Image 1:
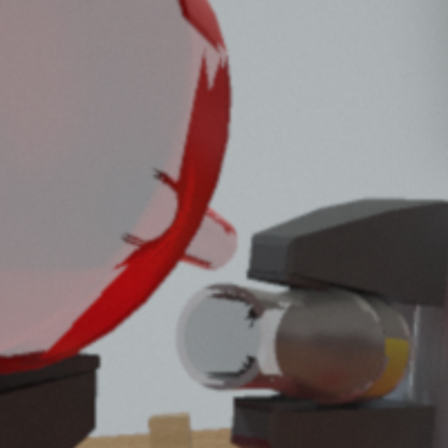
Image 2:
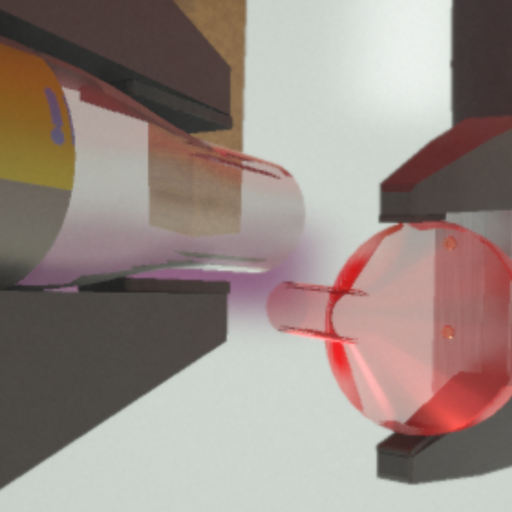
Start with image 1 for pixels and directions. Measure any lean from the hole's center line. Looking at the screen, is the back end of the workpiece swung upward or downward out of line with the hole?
upward
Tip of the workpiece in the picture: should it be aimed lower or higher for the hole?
higher
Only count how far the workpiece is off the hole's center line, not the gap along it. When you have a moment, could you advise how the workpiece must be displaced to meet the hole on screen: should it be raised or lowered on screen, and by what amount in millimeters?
Lowered, 16 mm
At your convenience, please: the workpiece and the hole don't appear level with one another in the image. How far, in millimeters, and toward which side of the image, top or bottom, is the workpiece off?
Toward the top, 16 mm
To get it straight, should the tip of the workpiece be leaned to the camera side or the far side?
Lean it 3° to the camera side.
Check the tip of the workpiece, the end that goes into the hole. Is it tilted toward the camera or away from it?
Away from it
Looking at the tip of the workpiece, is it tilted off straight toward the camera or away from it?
Away
